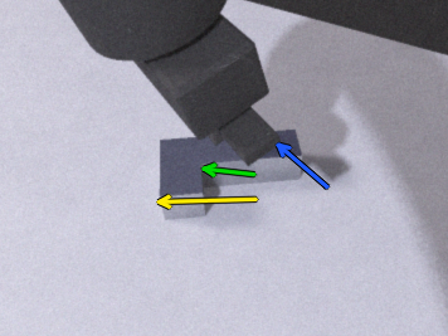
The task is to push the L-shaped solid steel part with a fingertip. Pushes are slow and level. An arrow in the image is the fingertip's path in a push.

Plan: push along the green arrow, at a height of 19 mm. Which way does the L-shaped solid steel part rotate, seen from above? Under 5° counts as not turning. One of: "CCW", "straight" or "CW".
straight
